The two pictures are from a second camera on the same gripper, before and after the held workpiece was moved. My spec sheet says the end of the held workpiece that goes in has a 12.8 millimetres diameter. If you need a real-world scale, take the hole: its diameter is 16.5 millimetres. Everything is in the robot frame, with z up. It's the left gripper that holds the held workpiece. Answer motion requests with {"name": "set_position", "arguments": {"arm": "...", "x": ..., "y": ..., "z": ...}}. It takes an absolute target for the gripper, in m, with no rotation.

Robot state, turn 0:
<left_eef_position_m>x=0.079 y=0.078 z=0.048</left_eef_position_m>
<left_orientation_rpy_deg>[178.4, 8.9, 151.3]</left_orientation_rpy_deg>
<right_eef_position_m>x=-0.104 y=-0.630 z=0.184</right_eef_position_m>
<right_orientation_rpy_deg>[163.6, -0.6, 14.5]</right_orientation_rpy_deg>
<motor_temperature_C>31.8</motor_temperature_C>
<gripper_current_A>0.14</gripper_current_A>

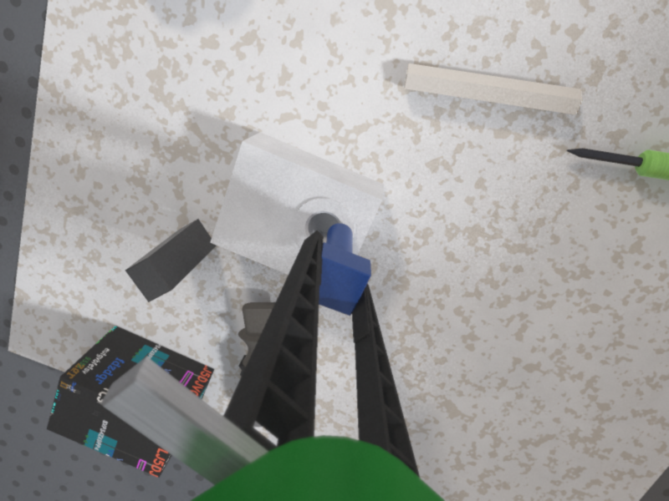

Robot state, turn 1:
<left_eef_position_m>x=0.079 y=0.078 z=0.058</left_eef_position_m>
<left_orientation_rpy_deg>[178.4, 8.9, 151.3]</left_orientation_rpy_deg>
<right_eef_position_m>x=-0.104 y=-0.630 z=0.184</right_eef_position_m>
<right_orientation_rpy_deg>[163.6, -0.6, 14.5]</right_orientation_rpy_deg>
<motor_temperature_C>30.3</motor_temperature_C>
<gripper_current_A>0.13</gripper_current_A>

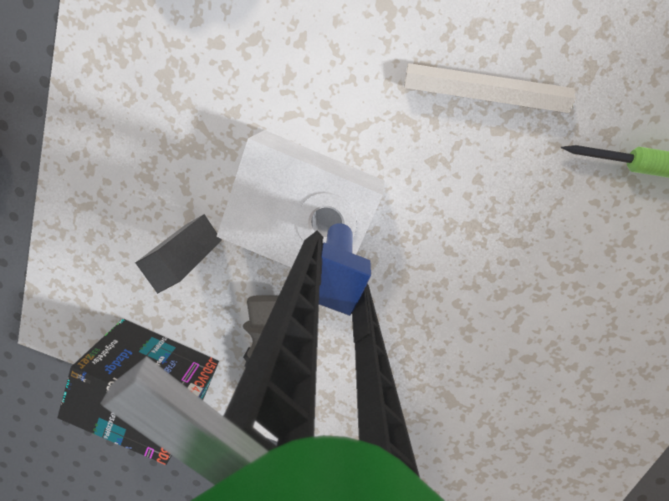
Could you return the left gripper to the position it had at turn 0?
{"name": "set_position", "arguments": {"arm": "left", "x": 0.079, "y": 0.078, "z": 0.048}}

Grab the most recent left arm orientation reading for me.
[178.4, 8.9, 151.3]
